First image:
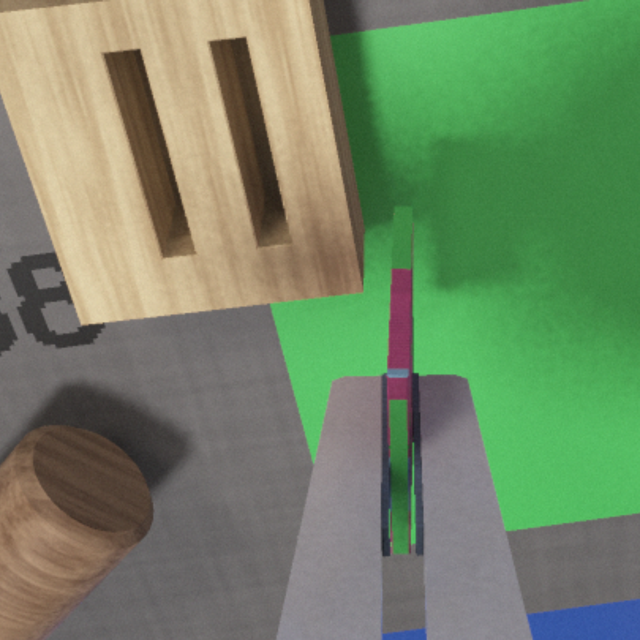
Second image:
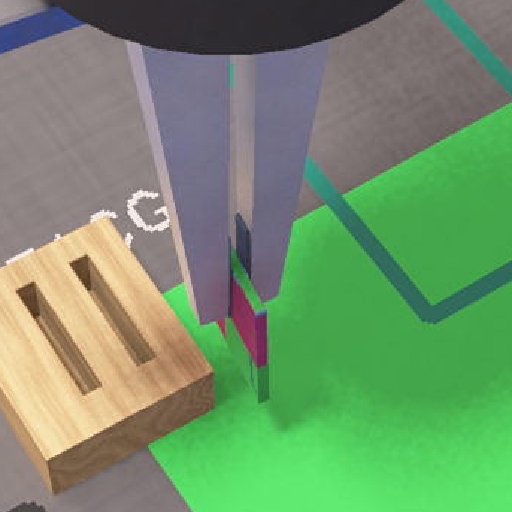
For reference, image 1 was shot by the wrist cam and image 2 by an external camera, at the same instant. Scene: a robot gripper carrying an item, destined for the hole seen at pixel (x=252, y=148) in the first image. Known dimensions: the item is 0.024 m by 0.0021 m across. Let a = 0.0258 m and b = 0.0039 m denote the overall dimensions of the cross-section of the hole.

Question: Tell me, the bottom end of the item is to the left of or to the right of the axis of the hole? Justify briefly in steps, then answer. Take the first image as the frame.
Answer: Leading end at [404, 292], hole at [252, 148]
Gap along the axis ≈ 2.3 mm
Pushed straight in, it lands at [404, 282]
Its miss has a component of 158.9 px to the right
Scale that way ≈ 8.69 px/mm
Offset = 158.9 / 8.69 = 18.3 mm
Final answer: Right
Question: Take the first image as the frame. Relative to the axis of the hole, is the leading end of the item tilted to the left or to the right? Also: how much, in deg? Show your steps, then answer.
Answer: Leading end at [404, 292]
30 mm back along its center line: [399, 457]
If it were straight, that would be at [408, 456]
The difference has a component of 8.9 px to the left
At about 9.81 px/mm, that's 8.9 / 9.81 = 0.9 mm
Its back end leans asin(0.9 / 30) = 2° that way, so its leading end points to the right
Final answer: 2° right
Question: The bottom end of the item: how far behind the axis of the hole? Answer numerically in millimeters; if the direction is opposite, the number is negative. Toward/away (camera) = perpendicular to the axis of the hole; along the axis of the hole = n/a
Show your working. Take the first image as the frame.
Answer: The first image: leading end at [404, 292], hole at [252, 148]
The second image: leading end at [235, 348], hole at [112, 309]
Let g be the gap along the axis, d the offset away from the first image's camera, and s the offset to the right in the first image
s ≈ 18.3 mm
In the first image it looks 13.5 mm out along the axis: 0.48 g + 0.87 d - 0.11 s = 13.5
In the second image it looks -9.4 mm out along the axis: 0.51 g - 0.84 d + 0.18 s = -9.4
Solving: g = 2.3 mm, d = 16.5 mm
Final answer: 16.5
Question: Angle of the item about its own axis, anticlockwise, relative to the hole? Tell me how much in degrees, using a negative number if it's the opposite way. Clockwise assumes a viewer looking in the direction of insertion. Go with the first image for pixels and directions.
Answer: -7
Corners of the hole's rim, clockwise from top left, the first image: [208, 42], [245, 37], [291, 244], [258, 248]
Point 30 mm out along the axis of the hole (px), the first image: [228, 299]
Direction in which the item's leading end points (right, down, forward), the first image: [-0.05, -0.61, 0.79]
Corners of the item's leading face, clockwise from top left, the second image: [203, 298], [213, 293], [269, 399], [258, 404]
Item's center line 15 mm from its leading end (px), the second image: [233, 306]
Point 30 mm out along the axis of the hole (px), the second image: [102, 218]
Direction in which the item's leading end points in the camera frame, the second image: [0.05, 0.51, 0.86]
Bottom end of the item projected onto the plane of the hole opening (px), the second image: [235, 354]
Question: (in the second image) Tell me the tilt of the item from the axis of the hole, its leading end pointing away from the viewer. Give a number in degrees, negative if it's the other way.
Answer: 1
